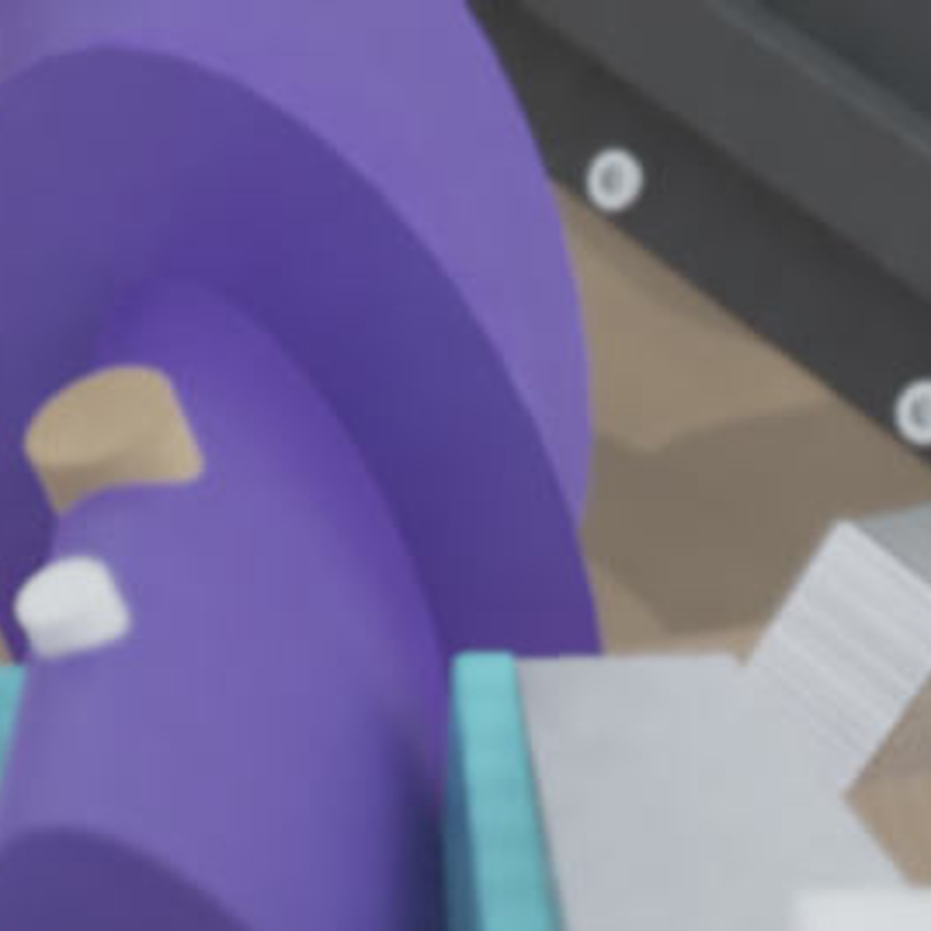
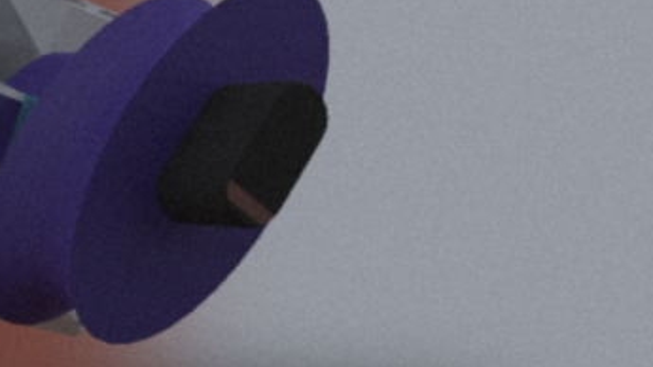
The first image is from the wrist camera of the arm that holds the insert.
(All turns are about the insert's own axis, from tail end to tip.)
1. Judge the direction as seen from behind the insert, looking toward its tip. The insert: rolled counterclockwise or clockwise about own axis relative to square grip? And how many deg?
counterclockwise, 19°

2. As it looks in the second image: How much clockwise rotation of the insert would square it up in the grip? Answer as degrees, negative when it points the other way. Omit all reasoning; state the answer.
-19

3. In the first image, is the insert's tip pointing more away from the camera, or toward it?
away
